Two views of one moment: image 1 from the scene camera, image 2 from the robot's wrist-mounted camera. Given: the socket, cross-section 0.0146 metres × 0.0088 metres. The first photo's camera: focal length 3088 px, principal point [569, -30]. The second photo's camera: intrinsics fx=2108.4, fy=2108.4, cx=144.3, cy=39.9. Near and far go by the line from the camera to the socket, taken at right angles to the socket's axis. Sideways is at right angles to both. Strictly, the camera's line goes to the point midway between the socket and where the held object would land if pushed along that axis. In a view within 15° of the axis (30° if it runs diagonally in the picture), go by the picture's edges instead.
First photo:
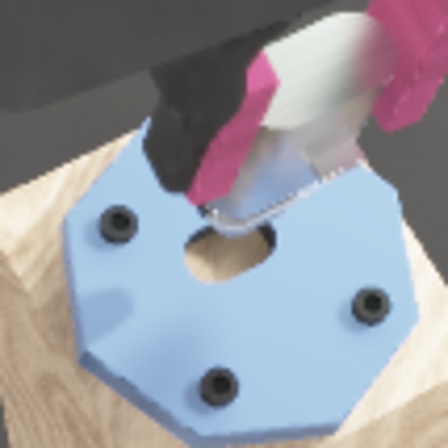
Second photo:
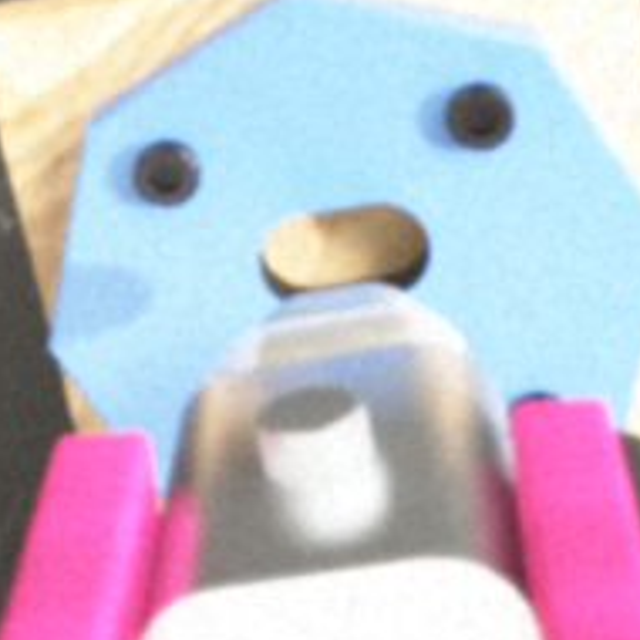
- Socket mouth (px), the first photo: [230, 246]
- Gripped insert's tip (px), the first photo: [245, 212]
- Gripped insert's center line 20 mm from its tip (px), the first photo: [273, 155]
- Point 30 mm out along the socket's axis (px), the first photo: [271, 163]
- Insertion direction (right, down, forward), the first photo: [-0.28, 0.46, 0.84]
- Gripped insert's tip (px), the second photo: [340, 319]
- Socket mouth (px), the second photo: [344, 256]
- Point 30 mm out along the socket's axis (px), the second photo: [342, 419]
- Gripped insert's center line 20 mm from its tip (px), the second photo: [338, 438]
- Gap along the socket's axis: 12.8 mm
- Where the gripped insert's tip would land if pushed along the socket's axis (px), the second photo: [341, 256]
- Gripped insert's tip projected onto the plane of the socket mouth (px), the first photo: [228, 246]

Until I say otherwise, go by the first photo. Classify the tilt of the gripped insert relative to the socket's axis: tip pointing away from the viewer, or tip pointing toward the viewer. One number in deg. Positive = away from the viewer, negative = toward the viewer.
0

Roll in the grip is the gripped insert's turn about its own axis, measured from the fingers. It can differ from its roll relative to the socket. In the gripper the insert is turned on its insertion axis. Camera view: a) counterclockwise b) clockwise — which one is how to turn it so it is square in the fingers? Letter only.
b

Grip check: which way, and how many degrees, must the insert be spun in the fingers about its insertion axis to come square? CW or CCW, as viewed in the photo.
CW 6°
